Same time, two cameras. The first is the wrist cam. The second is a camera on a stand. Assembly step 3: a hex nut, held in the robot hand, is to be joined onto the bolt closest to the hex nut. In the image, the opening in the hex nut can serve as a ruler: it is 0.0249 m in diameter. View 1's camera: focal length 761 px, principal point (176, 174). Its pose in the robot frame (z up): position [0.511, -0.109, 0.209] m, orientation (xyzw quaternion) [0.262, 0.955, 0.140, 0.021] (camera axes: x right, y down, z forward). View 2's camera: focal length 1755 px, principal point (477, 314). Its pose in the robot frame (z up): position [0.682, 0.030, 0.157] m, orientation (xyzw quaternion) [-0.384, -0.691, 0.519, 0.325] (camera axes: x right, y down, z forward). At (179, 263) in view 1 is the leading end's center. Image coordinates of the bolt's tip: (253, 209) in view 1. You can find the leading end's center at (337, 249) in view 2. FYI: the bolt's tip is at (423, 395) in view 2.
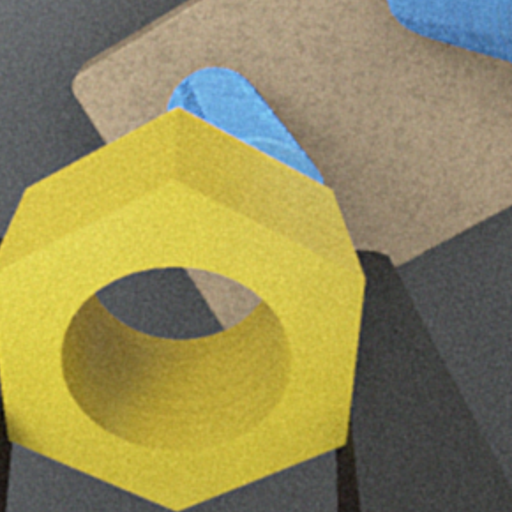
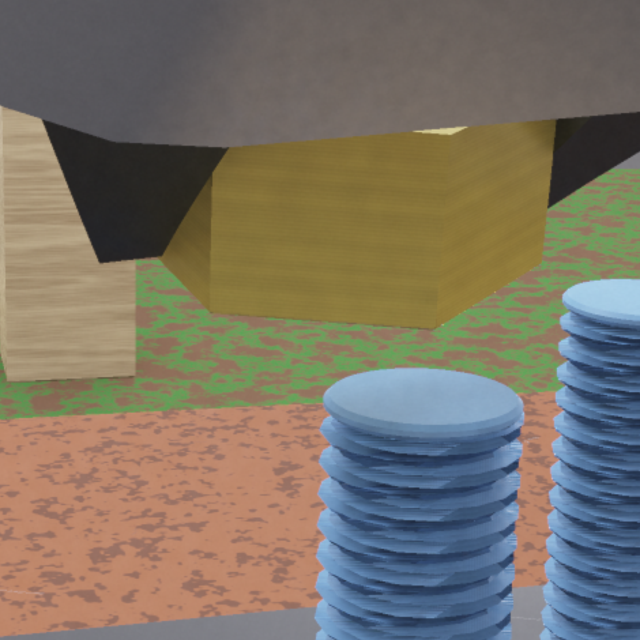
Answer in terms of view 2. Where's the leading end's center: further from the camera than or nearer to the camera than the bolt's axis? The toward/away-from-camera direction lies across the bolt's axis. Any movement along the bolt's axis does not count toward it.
nearer
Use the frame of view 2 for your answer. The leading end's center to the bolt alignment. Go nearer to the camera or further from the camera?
further
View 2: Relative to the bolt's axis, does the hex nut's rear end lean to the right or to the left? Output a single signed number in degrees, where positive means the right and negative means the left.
1
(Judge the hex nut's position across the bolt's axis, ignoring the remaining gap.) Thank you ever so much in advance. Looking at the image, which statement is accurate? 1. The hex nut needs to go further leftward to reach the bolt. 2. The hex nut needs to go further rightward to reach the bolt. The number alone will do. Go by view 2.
2
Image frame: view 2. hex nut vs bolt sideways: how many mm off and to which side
10 mm, left
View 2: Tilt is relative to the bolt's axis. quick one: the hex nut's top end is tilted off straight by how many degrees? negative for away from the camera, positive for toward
+10°
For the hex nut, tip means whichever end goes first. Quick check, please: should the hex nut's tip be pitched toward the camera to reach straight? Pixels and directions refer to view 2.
Yes
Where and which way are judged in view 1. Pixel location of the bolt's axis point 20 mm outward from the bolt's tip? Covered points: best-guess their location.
(273, 259)
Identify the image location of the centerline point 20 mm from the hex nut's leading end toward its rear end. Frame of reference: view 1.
(175, 362)
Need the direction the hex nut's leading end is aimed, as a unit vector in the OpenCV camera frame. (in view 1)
[0.02, -0.43, 0.90]
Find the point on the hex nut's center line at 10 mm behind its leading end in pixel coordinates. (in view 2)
(342, 162)
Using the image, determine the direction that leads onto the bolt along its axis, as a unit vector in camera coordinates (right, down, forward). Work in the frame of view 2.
[-0.05, 0.97, 0.25]
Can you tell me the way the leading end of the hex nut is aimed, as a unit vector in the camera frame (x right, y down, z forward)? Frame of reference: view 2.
[-0.08, 0.91, 0.41]
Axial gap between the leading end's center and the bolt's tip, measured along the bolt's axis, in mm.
18 mm
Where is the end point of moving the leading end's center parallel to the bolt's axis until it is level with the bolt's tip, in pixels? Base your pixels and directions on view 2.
(332, 409)
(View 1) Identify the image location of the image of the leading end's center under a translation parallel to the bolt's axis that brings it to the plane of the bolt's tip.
(174, 217)
